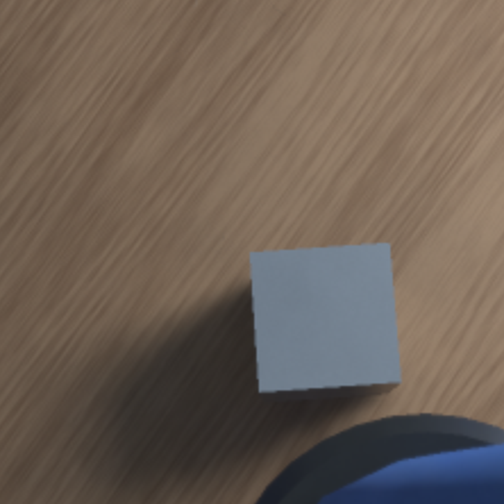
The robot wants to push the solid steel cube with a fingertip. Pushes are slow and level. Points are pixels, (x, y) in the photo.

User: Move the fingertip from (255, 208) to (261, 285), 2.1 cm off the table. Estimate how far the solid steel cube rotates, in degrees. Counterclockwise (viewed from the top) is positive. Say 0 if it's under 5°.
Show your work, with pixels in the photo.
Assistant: In the photo, it goes mostly down.
The center of mass is at (322, 326).
The push's line passes left of the center of mass.
Pushing down, left of the center of mass, turns it counterclockwise.
Answer: 15
